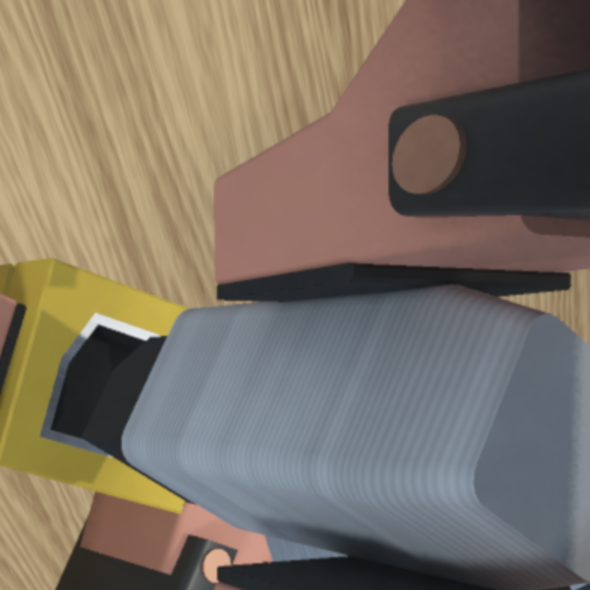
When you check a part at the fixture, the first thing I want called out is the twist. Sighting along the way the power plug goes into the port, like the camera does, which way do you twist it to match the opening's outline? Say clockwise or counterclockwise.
counterclockwise

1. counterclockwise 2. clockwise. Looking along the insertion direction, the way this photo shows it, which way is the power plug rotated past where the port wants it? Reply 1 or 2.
2

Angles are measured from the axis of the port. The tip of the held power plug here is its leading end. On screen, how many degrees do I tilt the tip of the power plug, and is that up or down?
3°, up

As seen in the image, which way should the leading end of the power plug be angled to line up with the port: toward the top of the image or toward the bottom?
top

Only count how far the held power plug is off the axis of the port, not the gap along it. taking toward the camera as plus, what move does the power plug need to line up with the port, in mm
-1.8 mm

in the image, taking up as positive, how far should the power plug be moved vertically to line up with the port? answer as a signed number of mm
+2.2 mm
